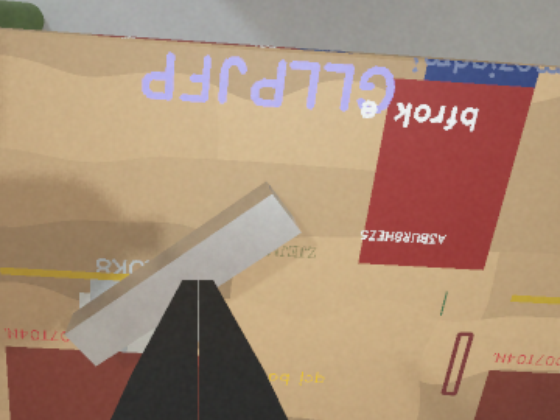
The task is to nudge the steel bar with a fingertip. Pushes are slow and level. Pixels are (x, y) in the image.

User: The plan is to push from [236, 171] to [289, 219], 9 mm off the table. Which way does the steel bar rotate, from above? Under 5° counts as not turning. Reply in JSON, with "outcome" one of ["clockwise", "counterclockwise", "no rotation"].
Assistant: {"outcome": "clockwise"}
